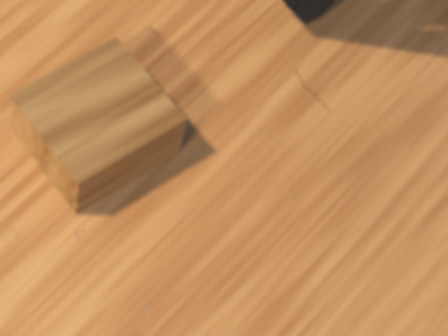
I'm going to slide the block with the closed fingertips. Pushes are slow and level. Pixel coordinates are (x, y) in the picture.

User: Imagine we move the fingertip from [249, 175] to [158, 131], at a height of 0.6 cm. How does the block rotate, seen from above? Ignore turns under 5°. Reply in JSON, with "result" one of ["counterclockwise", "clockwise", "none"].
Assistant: {"result": "counterclockwise"}
